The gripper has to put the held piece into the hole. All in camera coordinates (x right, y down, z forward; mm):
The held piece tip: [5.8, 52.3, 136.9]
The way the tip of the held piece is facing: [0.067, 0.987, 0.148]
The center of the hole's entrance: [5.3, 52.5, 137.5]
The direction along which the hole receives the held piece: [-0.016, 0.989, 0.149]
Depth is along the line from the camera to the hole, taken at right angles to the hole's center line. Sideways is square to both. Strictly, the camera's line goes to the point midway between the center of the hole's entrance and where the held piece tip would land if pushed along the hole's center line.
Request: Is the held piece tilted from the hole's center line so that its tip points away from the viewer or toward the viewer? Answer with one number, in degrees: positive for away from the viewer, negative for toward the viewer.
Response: 0.3

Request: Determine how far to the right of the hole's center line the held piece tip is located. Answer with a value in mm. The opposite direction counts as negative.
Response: 1

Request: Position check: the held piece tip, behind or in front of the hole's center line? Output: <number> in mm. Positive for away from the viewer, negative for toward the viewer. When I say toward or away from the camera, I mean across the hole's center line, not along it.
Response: -1

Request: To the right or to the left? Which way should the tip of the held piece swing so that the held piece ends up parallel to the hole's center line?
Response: left
